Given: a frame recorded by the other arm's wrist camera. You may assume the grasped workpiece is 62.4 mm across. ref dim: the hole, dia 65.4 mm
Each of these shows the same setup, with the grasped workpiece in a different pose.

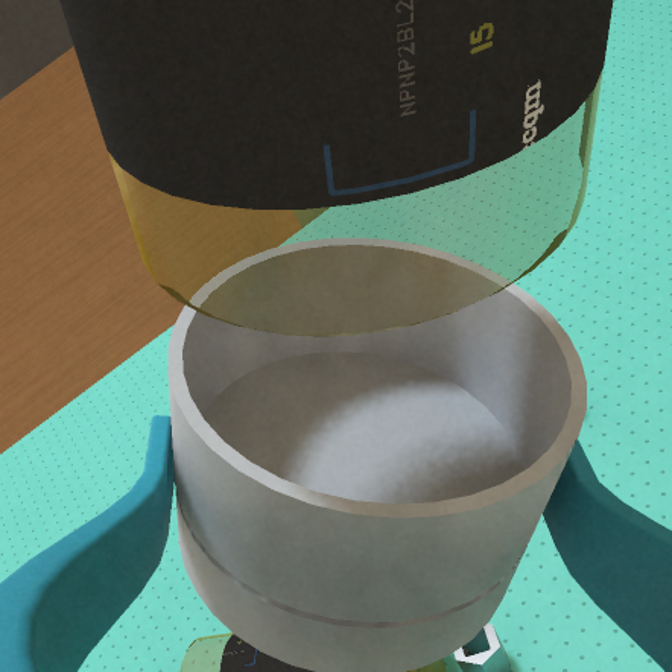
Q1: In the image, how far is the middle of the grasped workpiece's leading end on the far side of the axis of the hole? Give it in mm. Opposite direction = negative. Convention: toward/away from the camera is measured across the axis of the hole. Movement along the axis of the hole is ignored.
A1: -2.0
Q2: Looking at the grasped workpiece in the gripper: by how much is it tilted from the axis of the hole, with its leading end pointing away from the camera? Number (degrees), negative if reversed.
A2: 2
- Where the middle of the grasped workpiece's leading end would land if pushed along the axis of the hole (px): (330, 356)
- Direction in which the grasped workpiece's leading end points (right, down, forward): [0.18, 0.66, 0.73]

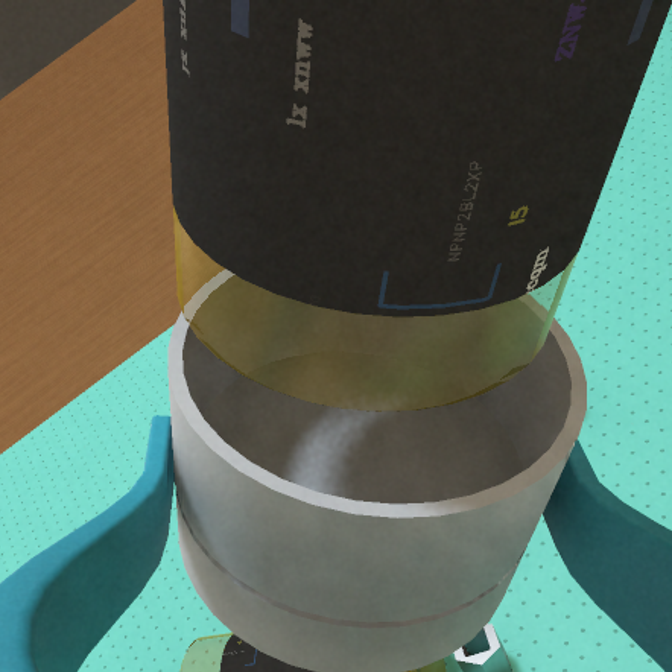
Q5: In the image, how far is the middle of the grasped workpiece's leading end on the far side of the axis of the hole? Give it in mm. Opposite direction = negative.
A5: 7.2
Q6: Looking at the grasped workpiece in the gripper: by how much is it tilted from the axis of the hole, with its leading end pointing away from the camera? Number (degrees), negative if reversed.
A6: 0
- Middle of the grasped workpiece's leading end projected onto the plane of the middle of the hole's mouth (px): (355, 325)
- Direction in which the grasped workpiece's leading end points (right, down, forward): [-0.01, 0.67, 0.74]

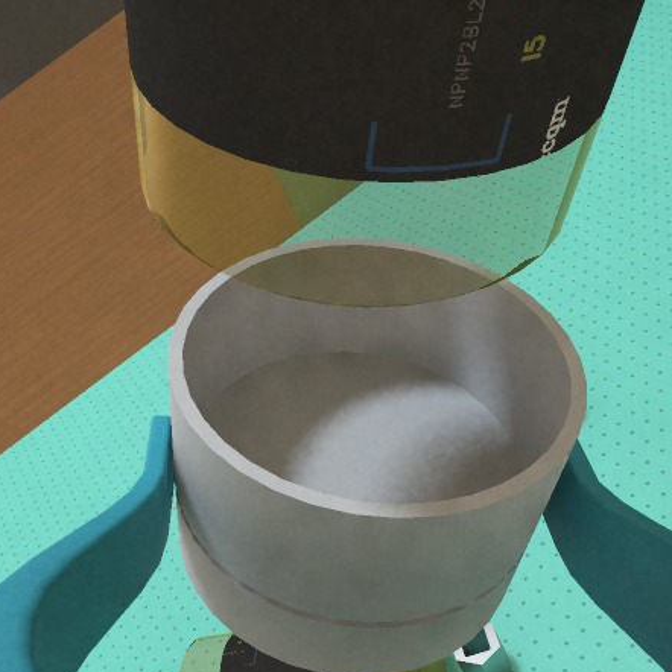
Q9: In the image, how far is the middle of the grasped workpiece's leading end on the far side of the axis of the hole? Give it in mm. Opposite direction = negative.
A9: 4.9
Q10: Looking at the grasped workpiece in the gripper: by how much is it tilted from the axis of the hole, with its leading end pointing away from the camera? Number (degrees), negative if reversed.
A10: 2
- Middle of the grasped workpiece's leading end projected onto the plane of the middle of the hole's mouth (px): (331, 330)
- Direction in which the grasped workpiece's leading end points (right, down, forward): [-0.01, 0.64, 0.77]

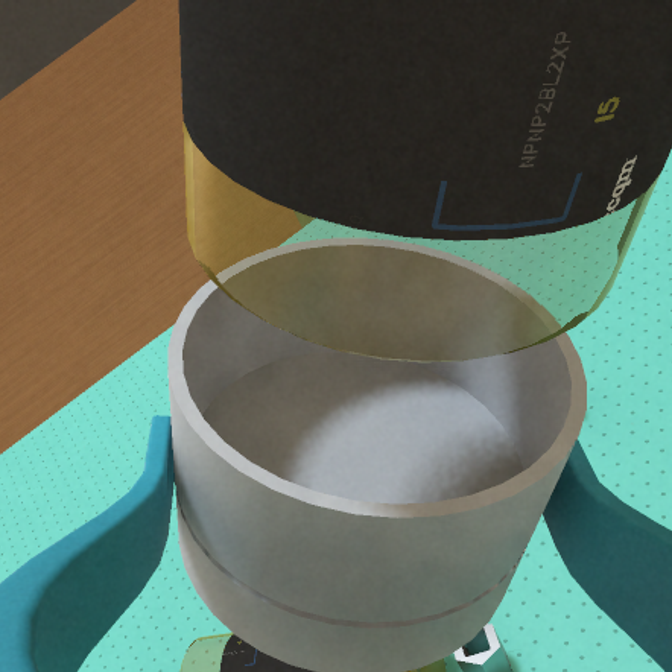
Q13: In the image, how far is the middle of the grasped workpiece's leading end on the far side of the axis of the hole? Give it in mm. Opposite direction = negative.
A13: 0.0
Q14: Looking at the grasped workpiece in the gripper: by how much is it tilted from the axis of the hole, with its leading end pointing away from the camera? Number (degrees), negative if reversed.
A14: 0
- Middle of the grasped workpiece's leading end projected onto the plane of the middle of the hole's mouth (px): (374, 354)
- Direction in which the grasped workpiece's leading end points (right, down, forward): [-0.01, 0.67, 0.74]

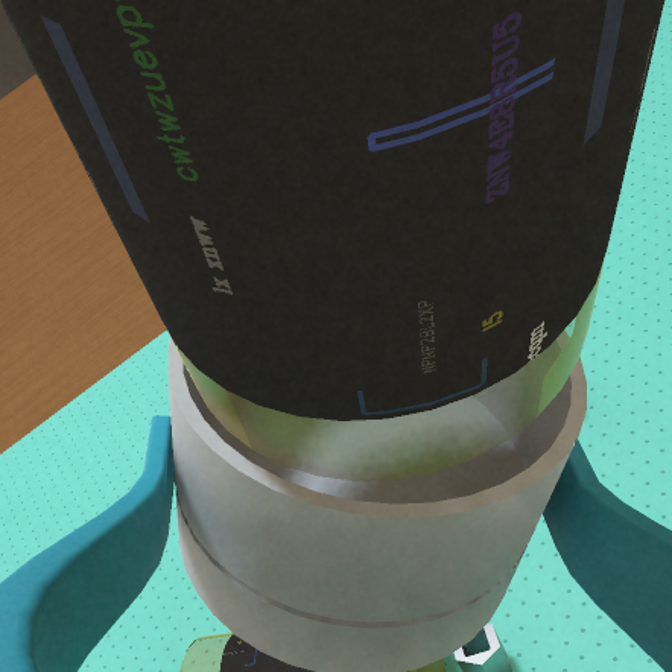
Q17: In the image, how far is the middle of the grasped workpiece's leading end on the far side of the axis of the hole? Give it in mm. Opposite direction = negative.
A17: -2.6
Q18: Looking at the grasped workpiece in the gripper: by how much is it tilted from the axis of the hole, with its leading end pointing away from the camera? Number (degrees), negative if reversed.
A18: 17
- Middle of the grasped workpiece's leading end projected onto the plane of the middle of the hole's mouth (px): (367, 363)
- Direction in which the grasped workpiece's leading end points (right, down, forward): [0.23, 0.46, 0.86]

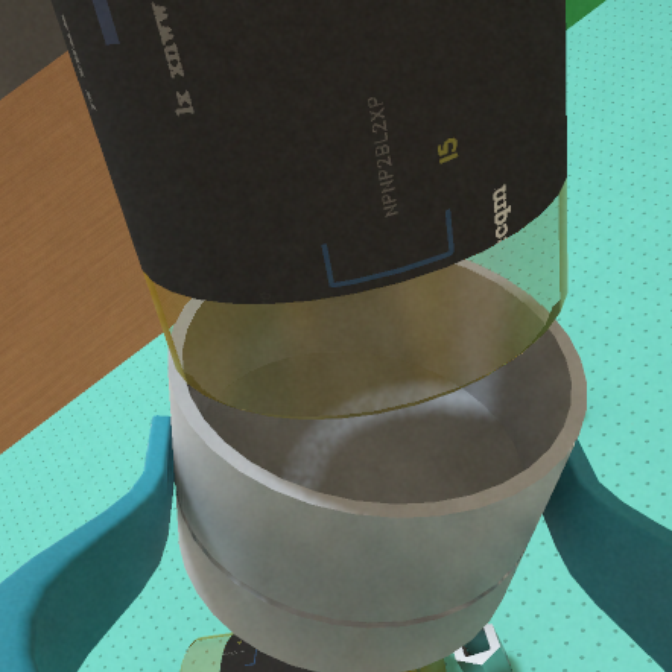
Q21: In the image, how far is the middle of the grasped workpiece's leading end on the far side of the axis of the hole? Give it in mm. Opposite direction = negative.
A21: -1.6
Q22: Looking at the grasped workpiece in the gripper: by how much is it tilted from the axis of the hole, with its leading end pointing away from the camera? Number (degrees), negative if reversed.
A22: -8
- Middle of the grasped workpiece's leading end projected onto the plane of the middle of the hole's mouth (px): (352, 357)
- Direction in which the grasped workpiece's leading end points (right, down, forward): [0.24, 0.78, 0.58]

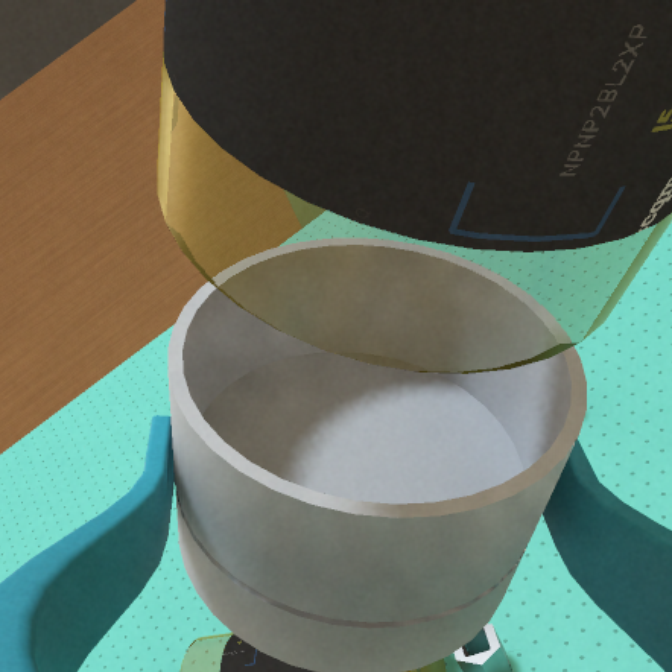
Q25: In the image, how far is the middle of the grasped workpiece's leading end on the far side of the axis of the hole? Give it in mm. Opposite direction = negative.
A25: -9.4
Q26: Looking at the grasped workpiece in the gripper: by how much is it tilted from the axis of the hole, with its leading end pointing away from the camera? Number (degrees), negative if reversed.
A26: 4
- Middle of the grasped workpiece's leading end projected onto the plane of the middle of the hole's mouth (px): (359, 390)
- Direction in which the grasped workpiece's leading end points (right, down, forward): [-0.12, 0.59, 0.80]

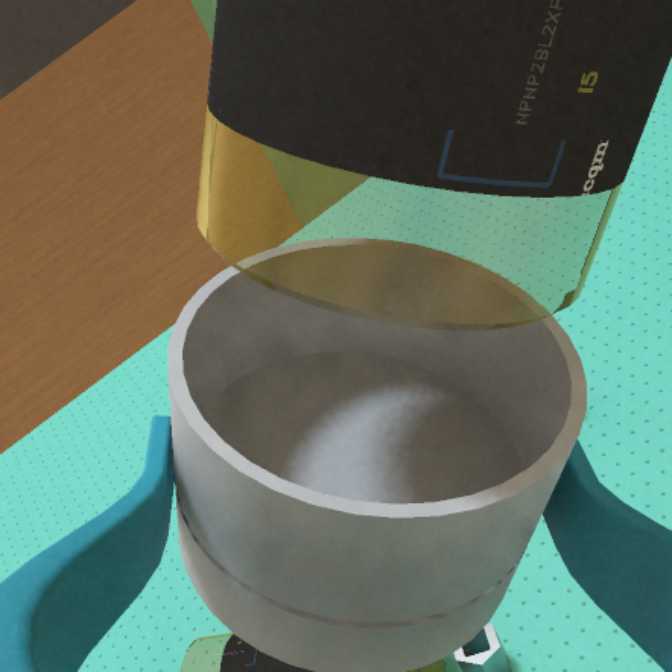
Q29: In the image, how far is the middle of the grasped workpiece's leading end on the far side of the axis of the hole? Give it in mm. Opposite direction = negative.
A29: 8.6
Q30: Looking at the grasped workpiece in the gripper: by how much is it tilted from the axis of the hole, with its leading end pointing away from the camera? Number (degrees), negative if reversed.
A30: -15
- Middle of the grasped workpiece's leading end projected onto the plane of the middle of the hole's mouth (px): (372, 322)
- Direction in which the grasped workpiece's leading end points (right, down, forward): [-0.12, 0.82, 0.56]
